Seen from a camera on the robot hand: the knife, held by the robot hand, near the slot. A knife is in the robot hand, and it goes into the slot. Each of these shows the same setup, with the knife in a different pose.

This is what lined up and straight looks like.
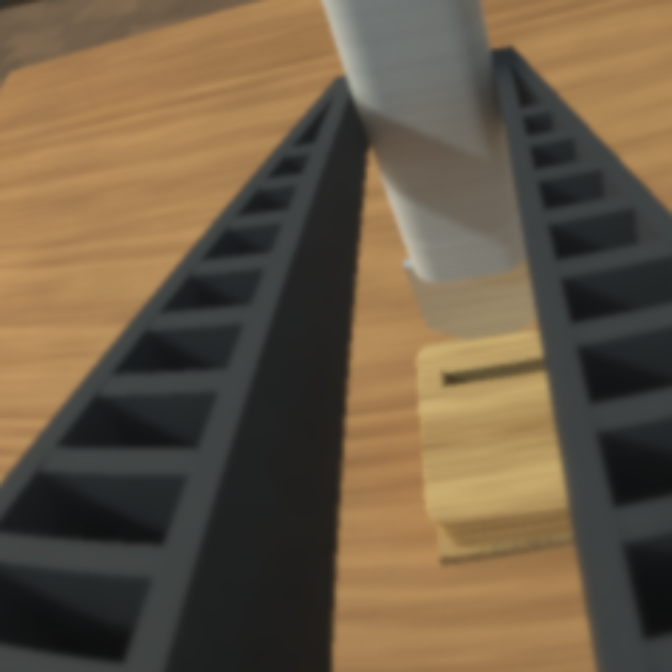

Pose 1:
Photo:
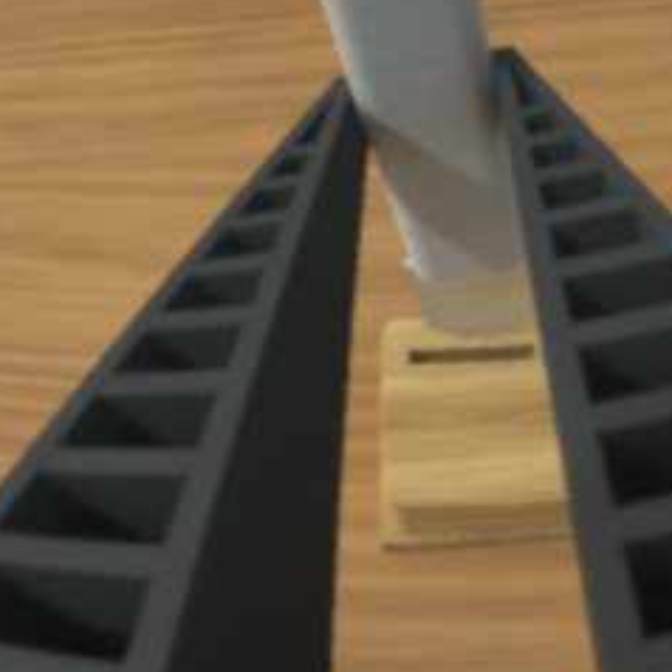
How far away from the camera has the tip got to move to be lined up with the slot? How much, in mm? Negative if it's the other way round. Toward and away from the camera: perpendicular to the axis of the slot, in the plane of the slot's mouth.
-1
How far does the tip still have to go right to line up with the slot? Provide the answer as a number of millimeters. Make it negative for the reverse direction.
-4
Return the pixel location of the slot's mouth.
[473, 353]
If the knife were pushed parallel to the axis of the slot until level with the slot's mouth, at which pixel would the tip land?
[492, 350]

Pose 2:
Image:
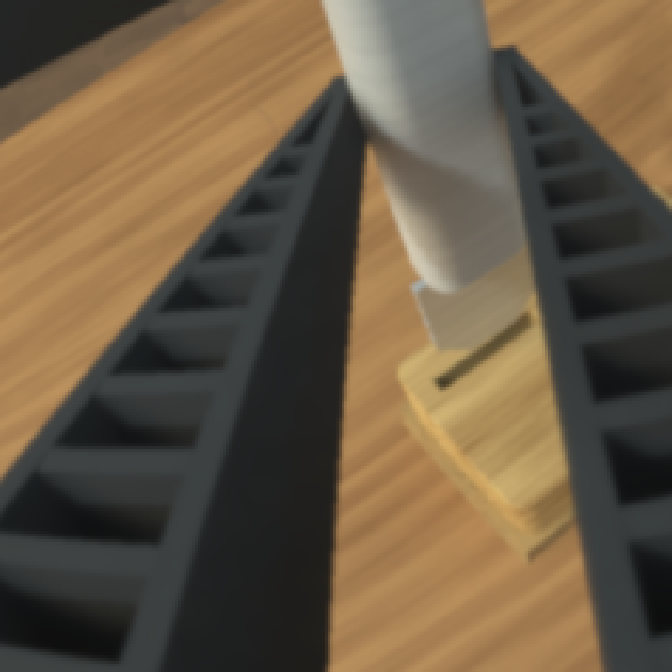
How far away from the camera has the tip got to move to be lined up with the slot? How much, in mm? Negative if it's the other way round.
+3
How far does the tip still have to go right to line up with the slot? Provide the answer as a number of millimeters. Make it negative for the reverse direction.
-2
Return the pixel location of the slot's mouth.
[486, 348]
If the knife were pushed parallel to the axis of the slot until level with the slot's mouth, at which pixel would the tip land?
[498, 355]

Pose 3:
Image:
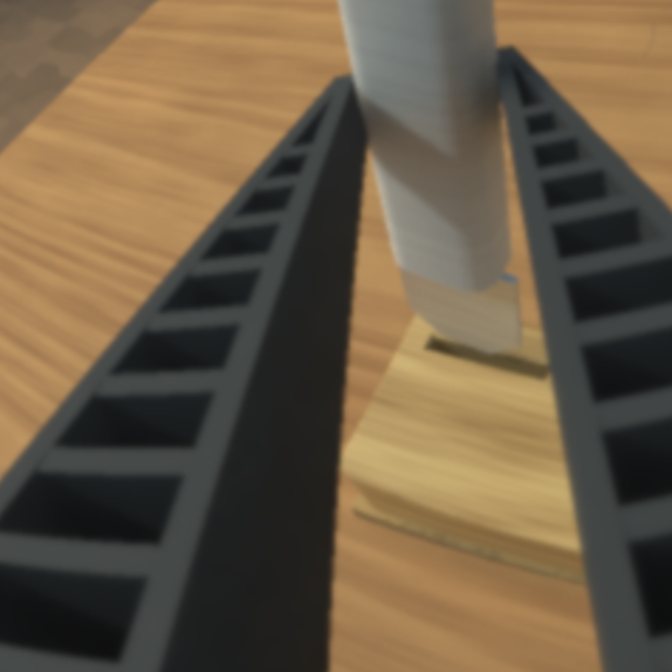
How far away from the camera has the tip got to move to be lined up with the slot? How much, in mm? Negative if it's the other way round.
-3
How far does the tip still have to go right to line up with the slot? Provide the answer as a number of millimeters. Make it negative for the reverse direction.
+3
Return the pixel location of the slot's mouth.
[488, 356]
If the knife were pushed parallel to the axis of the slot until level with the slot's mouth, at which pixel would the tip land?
[469, 350]
